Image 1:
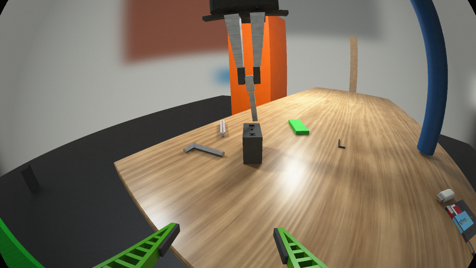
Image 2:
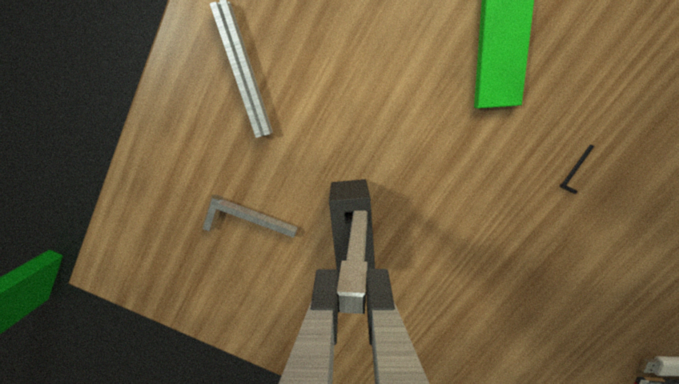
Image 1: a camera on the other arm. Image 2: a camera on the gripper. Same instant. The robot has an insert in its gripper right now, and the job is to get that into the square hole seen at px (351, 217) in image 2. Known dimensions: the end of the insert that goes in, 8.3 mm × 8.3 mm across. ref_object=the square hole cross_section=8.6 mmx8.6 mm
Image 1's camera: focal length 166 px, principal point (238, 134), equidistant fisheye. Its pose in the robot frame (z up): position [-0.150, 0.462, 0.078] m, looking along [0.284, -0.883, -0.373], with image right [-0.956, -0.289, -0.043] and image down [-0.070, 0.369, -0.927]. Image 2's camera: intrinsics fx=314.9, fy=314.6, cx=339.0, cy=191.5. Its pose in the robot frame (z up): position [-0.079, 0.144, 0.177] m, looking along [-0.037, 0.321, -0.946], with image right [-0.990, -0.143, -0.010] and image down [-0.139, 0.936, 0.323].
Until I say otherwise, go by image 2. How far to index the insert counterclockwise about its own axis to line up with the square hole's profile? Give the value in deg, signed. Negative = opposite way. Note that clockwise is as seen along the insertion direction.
4
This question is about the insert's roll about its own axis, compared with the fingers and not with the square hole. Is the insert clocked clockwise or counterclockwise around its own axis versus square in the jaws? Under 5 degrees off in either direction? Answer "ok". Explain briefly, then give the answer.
Across its tip, its midline runs from (353, 216) to (367, 216)
Square in the fingers, that would run from (353, 216) to (367, 216)
So it's rolled about 0°
Final answer: ok
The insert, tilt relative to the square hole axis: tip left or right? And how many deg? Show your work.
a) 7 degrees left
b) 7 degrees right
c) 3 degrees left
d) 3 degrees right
Tip at (360, 216)
50 mm back along its center line: (354, 271)
If it were straight, that would be at (366, 259)
The difference has a component of 12.6 px left
At about 2.16 px/mm, that's 12.6 / 2.16 = 5.8 mm
Its tail end leans asin(5.8 / 50) = 7° that way, so its tip points right
Final answer: b
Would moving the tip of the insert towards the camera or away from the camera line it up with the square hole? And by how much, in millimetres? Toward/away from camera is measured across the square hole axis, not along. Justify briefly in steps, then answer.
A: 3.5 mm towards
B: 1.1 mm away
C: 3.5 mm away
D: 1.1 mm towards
Image 2: tip at (360, 216), square hole at (351, 217)
Image 1: tip at (255, 120), square hole at (251, 125)
Let g be the gap along the axis, d the offset away from image 2's camera, and s the offset to the right in image 2
s ≈ 5.6 mm
In image 2 it looks -0.3 mm out along the axis: 0.4 g + 0.92 d - 0.03 s = -0.3
In image 1 it looks 8.4 mm out along the axis: 0.94 g - 0.33 d + 0.01 s = 8.4
Solving: g = 7.7 mm, d = -3.5 mm
Final answer: C
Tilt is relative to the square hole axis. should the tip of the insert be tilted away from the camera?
yes
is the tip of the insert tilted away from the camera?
no
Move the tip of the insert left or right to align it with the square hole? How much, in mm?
left, 5.6 mm
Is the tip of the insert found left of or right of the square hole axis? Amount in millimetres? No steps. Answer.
right, 5.6 mm
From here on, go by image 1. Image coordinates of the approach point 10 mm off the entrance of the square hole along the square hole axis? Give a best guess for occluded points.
(251, 119)
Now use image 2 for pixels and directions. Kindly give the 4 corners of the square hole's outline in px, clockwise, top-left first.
(343, 212), (357, 210), (358, 223), (345, 224)
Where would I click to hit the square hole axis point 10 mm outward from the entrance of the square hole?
(351, 224)
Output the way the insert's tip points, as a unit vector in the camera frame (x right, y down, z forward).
[0.11, -0.45, 0.89]
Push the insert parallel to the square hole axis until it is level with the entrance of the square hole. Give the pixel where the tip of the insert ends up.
(359, 211)
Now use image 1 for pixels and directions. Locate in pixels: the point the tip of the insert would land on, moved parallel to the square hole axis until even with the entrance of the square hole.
(255, 124)
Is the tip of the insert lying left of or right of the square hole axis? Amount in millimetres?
right, 5.5 mm
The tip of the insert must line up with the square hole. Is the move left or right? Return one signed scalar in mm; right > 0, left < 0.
-5.5
